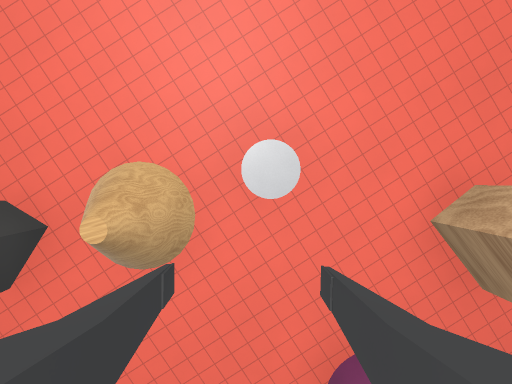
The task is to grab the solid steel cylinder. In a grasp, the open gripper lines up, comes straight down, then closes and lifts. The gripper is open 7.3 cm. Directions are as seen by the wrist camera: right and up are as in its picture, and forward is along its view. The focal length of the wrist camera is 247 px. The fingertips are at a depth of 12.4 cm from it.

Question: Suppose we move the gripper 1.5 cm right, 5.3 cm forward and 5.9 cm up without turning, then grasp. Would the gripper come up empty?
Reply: No.

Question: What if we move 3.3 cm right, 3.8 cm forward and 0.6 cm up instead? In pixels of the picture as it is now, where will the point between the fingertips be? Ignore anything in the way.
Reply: (300, 250)

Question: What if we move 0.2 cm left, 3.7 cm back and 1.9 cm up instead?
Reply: (239, 262)

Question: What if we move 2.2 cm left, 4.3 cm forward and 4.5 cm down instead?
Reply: (217, 323)

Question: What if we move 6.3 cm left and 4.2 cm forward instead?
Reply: (155, 256)

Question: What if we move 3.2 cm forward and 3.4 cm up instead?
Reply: (249, 206)

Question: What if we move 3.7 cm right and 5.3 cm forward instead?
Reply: (302, 253)

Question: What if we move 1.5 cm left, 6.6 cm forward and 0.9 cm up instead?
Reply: (231, 236)
